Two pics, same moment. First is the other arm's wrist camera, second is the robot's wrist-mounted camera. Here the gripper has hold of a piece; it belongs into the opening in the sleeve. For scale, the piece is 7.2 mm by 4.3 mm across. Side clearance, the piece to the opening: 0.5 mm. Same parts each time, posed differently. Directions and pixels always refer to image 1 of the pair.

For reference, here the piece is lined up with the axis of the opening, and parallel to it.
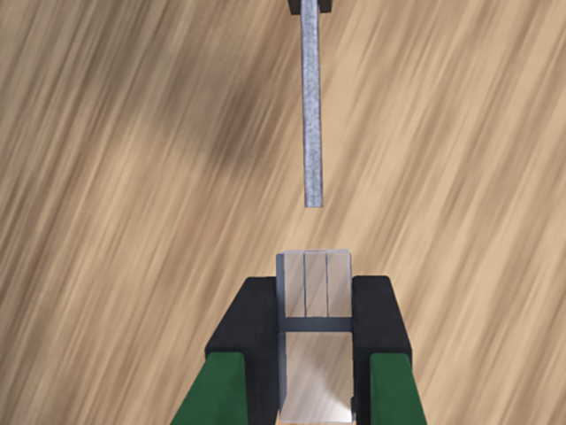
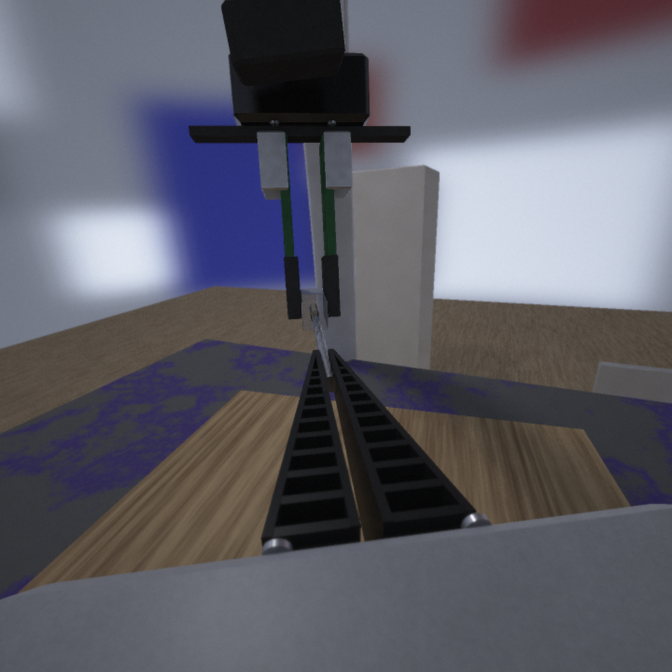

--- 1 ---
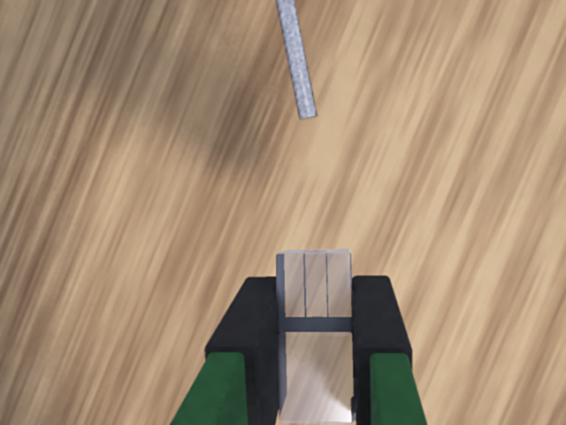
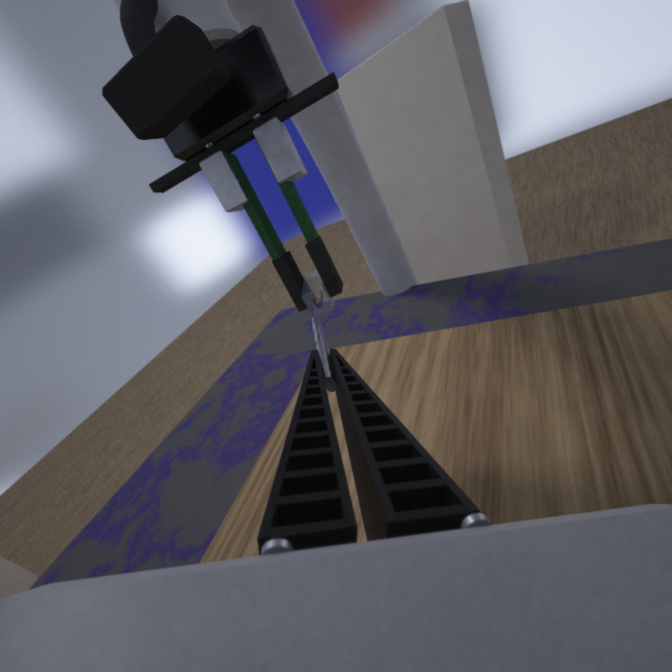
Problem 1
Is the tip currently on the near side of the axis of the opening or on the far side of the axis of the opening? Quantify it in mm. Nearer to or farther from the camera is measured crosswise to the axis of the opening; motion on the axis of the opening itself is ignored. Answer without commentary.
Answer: 3 mm to the near side

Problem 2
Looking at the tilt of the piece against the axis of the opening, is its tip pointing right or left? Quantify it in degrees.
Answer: 10° right
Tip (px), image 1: (308, 118)

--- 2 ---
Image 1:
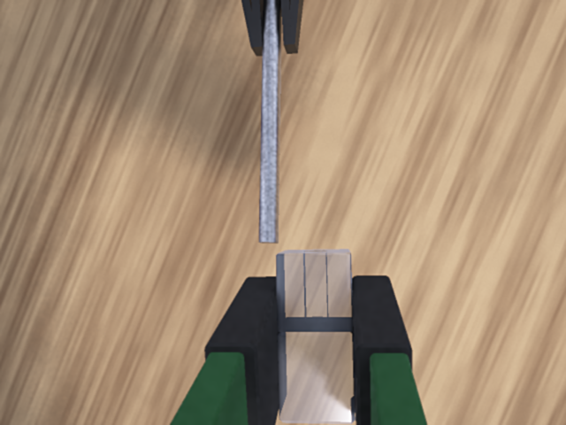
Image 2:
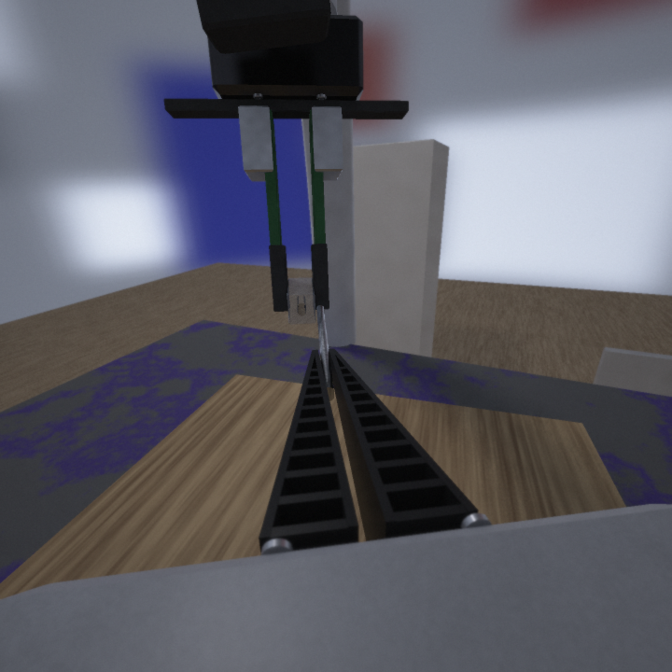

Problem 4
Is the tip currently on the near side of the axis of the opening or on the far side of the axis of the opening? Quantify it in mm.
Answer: 1 mm to the far side

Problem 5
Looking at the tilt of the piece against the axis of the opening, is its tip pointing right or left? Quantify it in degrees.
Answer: 2° left
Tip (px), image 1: (268, 242)
